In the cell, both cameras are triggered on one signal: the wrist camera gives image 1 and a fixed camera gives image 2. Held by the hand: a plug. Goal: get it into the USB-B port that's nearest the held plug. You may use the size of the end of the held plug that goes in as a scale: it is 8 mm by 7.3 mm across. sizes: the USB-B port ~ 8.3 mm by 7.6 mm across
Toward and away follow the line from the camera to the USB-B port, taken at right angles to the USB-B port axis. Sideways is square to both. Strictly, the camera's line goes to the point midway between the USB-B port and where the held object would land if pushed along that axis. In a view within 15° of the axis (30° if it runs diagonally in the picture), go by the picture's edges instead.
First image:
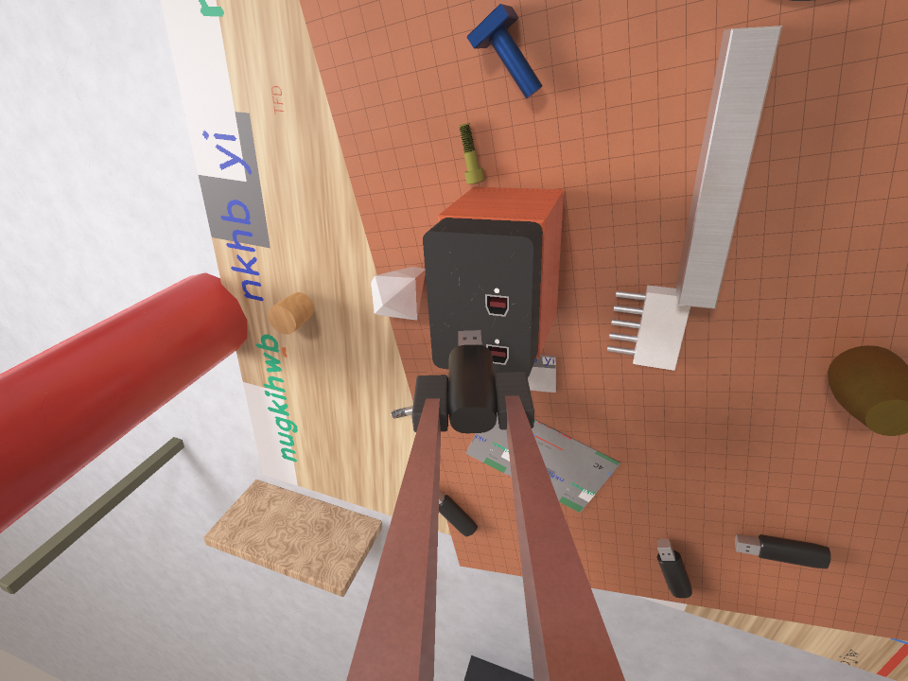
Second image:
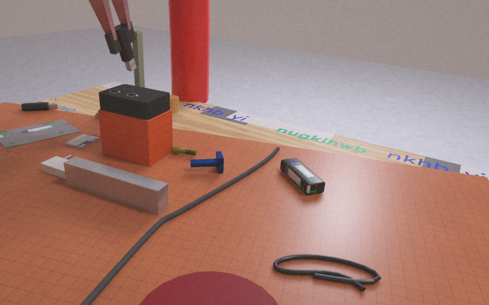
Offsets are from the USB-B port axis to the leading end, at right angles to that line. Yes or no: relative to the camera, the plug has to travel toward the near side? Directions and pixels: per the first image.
Yes

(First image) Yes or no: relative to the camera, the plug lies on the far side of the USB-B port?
Yes

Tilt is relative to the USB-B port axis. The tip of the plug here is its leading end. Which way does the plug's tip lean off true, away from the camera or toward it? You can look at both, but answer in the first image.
Away

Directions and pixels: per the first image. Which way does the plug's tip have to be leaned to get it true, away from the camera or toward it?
Toward

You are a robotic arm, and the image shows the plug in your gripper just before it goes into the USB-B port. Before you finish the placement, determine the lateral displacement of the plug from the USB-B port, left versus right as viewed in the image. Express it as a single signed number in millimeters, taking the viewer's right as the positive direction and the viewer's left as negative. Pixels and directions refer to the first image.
-2 mm

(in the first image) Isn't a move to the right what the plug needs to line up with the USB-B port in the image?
Yes

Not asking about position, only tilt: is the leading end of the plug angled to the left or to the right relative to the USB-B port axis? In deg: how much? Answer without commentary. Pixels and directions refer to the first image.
17° left

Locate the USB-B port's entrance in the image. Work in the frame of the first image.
[497, 305]

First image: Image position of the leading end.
[469, 339]

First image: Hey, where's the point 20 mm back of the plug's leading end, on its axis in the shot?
[471, 370]

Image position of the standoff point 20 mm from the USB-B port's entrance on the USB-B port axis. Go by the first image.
[483, 328]

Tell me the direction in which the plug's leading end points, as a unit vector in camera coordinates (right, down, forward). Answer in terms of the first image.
[0.01, -0.50, 0.86]

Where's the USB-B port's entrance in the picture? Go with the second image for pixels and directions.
[131, 94]

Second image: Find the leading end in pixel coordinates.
[131, 69]

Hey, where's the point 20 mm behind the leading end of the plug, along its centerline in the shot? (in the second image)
[126, 51]

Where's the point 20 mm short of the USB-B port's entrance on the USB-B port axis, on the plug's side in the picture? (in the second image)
[130, 76]

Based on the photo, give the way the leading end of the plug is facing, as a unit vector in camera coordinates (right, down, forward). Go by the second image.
[0.08, 0.75, 0.66]

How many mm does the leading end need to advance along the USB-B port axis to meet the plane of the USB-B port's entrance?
27 mm

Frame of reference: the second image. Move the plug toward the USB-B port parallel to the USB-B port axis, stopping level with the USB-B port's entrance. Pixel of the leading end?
[132, 94]

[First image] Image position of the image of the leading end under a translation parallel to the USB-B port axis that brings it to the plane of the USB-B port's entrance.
[489, 307]

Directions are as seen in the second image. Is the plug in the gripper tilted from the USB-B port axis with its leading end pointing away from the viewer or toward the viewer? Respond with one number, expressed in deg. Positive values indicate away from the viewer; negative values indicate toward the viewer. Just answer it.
+14

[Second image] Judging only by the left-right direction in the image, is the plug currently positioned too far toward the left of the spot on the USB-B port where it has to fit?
No
